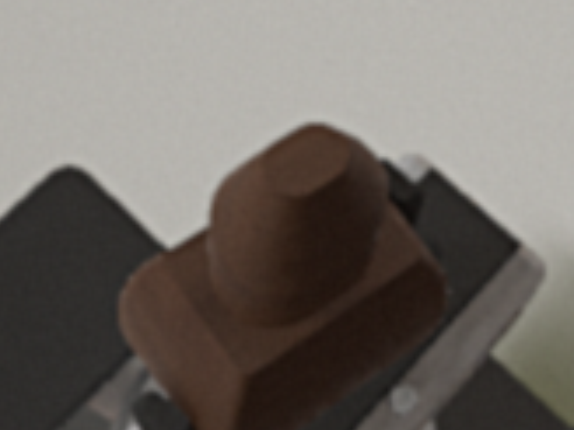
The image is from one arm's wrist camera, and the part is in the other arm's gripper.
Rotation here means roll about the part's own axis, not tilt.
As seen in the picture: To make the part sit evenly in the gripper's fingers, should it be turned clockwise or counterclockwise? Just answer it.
counterclockwise
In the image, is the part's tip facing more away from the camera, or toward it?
toward
